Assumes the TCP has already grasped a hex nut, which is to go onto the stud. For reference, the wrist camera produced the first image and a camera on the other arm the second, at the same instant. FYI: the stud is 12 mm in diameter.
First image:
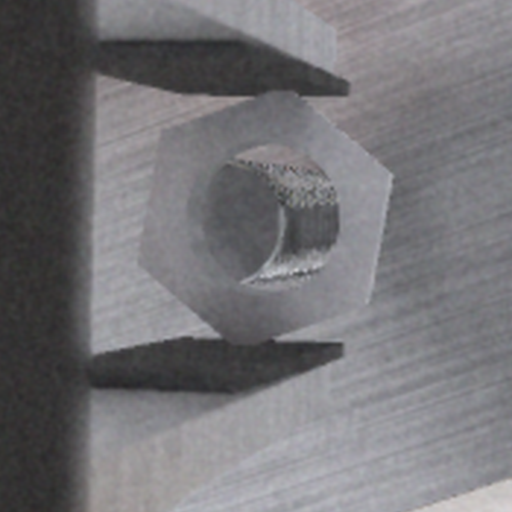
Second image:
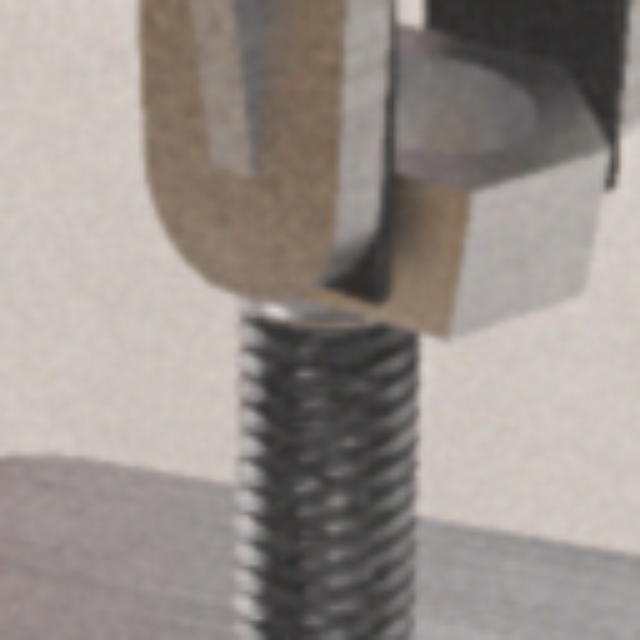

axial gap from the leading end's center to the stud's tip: 3.4 mm
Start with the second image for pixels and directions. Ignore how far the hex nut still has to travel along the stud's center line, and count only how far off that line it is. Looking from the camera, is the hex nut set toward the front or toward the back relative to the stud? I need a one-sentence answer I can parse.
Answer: It is set toward the front.
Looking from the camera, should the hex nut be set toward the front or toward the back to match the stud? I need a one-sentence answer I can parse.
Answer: It should be set toward the back.
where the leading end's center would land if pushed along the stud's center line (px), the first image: x=282, y=218
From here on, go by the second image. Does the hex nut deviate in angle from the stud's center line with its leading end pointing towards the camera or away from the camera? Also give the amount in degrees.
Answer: away, 5°
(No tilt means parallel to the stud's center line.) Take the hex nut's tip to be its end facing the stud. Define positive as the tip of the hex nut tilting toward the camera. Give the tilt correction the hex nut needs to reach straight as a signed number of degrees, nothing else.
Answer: 5
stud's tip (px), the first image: x=220, y=224
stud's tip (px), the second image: x=329, y=279
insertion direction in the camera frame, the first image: [0.24, 0.00, 0.97]
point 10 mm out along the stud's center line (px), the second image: x=332, y=131
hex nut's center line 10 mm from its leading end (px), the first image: x=262, y=218
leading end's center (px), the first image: x=273, y=217
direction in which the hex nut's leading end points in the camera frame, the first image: [0.10, -0.01, 1.00]
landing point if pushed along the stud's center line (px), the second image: x=408, y=301
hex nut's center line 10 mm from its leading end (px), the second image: x=431, y=106
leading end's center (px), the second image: x=409, y=250
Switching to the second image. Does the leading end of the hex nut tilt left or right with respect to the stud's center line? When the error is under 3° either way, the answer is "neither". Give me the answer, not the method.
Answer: left
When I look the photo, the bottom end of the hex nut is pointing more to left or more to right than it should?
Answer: left
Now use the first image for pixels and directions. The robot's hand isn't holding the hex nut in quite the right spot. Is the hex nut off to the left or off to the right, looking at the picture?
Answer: It's off to the right.
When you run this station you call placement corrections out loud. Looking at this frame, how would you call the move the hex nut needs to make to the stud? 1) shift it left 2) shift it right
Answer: 1
